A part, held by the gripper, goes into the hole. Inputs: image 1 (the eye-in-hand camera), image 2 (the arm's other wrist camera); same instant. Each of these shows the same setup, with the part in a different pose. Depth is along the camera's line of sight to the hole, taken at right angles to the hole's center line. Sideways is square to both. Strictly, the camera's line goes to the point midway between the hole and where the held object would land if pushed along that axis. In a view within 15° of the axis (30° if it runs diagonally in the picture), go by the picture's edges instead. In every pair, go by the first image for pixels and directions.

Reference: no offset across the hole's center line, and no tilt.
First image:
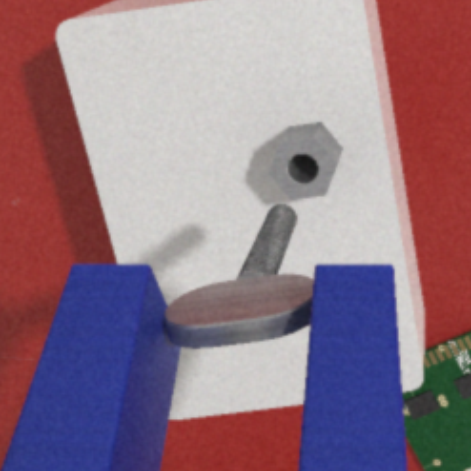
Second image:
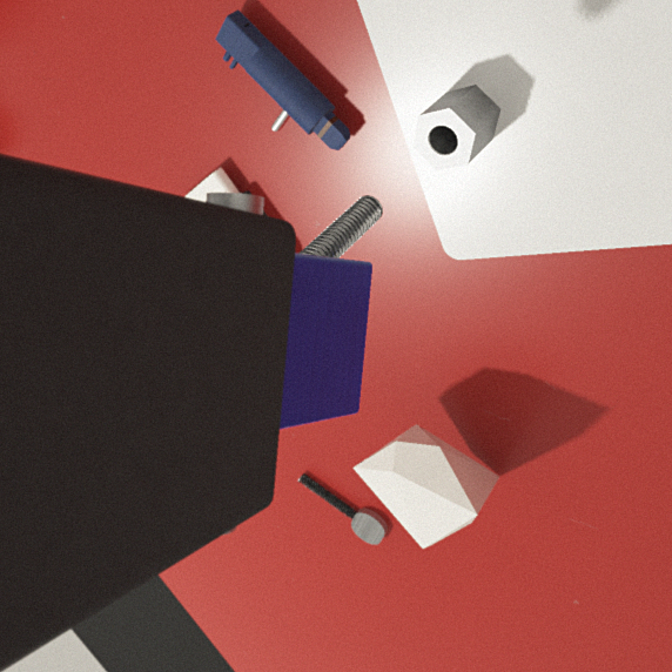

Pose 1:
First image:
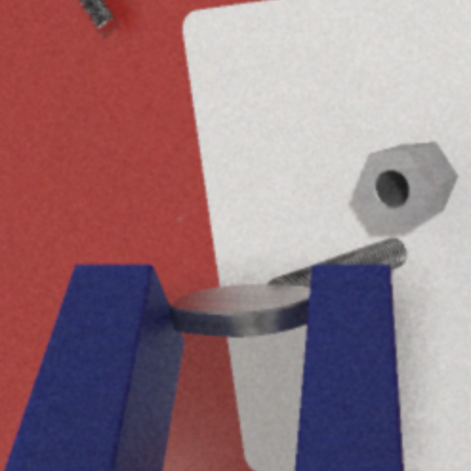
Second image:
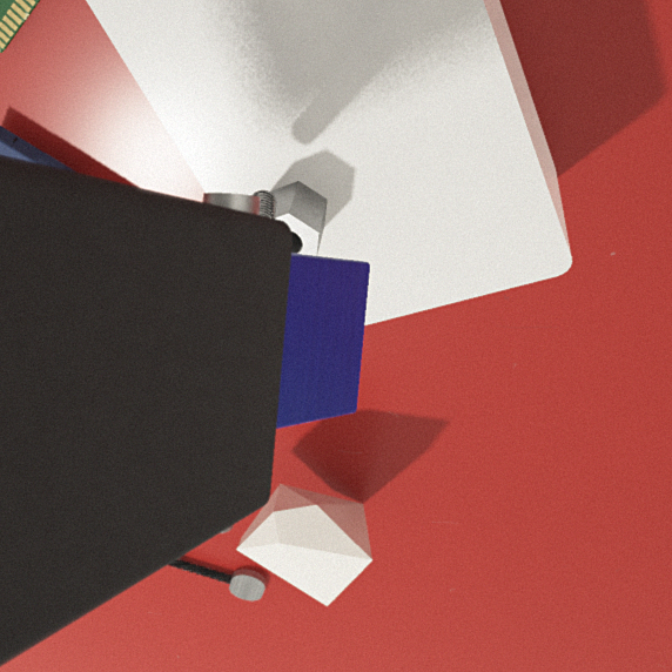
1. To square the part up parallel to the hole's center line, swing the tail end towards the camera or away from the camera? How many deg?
towards, 7 degrees

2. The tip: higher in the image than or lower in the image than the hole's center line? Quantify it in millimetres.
lower, 9.2 mm

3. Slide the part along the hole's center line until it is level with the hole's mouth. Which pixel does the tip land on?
(396, 251)

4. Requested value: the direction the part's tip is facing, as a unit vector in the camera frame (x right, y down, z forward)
[0.52, -0.19, 0.83]

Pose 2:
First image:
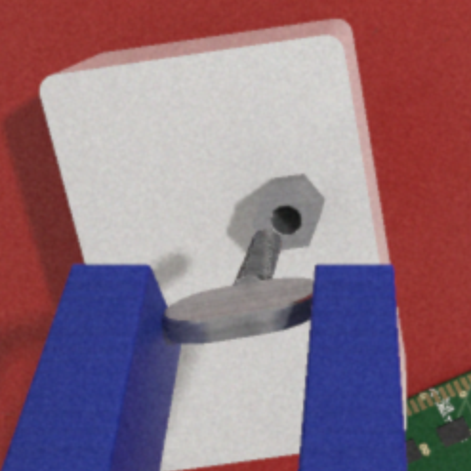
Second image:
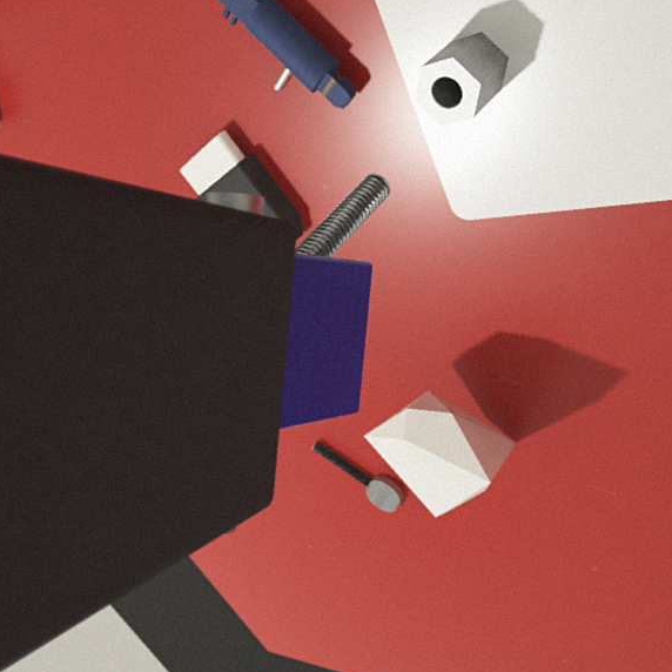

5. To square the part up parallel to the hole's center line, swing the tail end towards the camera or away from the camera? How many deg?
away, 5 degrees

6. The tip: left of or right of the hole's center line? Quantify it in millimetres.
left, 1.7 mm

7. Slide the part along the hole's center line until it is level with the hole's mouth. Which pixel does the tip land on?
(285, 199)

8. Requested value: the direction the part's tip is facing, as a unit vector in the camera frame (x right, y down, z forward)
[-0.08, -0.23, 0.97]
